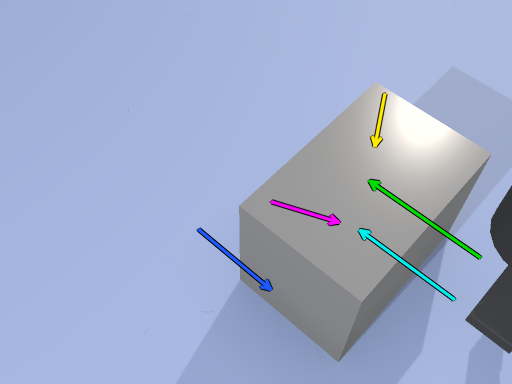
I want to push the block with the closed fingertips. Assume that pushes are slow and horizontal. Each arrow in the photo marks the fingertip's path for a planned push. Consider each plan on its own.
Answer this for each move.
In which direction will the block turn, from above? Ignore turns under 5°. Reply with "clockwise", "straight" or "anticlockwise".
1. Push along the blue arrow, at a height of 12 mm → anticlockwise
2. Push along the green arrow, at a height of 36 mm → anticlockwise
